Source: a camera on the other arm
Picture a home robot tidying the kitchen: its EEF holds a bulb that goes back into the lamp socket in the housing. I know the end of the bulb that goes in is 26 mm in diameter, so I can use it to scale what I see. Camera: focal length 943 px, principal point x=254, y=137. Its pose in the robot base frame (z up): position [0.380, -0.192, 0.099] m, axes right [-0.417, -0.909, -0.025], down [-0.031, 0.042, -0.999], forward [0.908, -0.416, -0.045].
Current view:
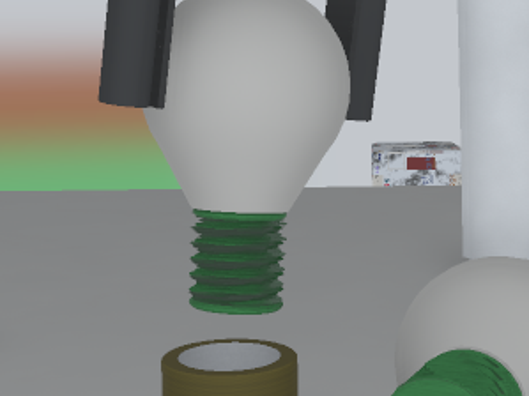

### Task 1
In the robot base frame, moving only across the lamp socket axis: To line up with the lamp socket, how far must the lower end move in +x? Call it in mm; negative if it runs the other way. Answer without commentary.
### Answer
1
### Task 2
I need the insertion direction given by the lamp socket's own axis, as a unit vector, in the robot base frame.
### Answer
[0.00, 0.00, -1.00]
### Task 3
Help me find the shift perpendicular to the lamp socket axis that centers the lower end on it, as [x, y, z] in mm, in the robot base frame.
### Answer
[0.7, 1.9, 0.0]
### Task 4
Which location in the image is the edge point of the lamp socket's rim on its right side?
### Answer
x=280, y=354
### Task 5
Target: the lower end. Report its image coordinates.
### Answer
x=235, y=306
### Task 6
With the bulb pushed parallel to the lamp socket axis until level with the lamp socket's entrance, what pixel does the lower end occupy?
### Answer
x=236, y=355
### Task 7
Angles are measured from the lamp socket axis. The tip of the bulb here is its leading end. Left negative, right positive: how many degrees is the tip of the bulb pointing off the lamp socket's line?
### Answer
-4°
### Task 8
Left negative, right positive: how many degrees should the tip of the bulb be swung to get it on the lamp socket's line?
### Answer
4°
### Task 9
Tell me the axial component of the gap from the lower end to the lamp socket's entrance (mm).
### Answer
13
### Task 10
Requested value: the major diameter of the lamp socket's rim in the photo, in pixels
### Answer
103
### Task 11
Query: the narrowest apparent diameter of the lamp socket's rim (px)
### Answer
28
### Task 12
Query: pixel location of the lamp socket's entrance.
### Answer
x=229, y=355
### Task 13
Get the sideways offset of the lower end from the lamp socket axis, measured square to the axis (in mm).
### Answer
2
